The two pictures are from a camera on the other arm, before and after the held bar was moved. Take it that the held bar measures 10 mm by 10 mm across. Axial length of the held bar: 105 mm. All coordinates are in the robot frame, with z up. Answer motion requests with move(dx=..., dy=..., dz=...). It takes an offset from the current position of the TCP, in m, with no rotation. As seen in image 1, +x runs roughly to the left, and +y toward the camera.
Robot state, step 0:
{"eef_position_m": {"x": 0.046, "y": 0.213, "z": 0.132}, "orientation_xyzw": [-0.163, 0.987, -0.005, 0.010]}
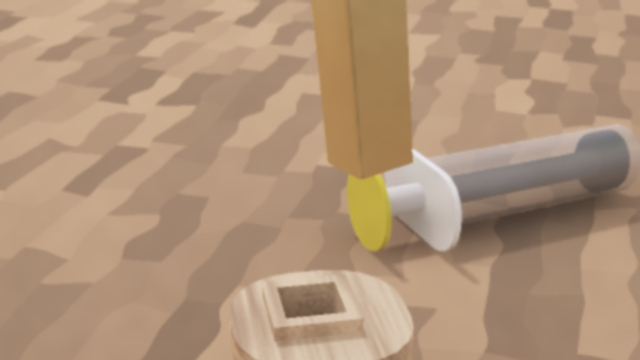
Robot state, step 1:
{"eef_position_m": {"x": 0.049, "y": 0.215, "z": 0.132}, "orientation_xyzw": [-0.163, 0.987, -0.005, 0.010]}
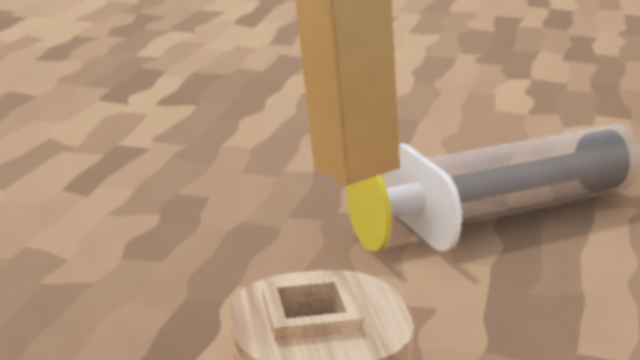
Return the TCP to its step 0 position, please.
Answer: move(dx=-0.003, dy=-0.002, dz=0.000)
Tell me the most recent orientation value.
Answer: [-0.163, 0.987, -0.005, 0.010]
